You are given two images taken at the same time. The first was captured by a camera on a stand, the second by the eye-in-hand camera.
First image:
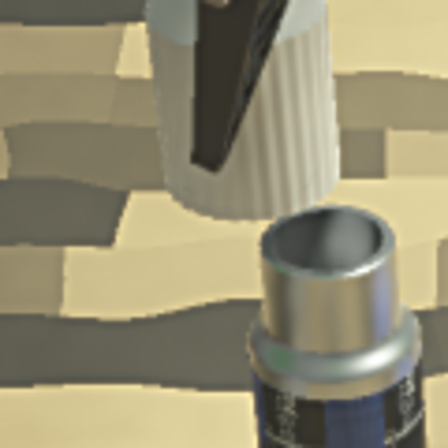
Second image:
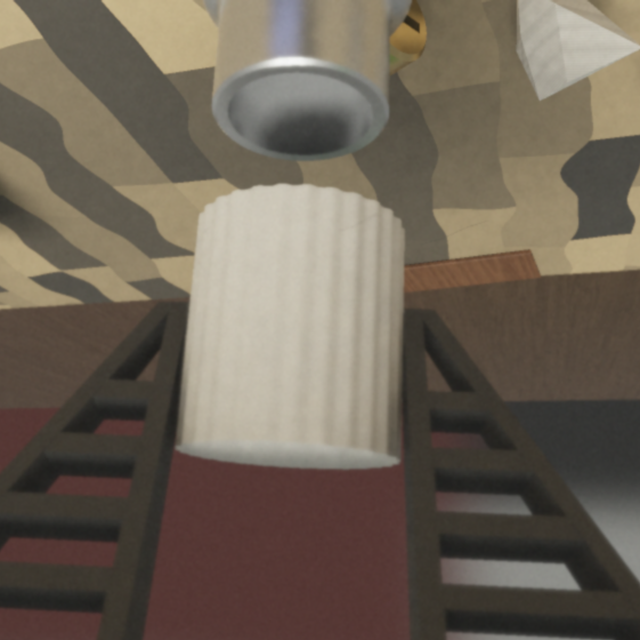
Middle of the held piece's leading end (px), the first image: [253, 176]
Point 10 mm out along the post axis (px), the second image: [296, 188]

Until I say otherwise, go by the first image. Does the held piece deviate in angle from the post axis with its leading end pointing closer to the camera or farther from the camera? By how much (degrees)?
1 degree closer
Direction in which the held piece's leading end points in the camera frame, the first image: [-0.02, 0.79, 0.61]
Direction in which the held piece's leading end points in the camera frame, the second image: [0.06, -0.96, 0.29]
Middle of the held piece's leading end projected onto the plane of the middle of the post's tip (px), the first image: [258, 230]
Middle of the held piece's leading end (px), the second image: [300, 231]

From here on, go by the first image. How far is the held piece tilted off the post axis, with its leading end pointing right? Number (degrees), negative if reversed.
0
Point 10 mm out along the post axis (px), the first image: [323, 187]

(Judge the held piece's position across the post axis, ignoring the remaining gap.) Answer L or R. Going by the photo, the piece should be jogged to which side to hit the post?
R

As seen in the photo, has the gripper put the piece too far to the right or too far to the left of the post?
It has put it too far to the left.
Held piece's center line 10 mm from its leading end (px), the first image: [247, 122]
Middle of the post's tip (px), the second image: [300, 117]
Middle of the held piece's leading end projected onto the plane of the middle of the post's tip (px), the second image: [304, 165]
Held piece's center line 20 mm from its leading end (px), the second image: [292, 373]
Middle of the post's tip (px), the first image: [327, 239]

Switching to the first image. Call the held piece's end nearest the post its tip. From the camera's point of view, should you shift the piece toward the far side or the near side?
The near side

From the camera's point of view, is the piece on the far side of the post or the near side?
The far side
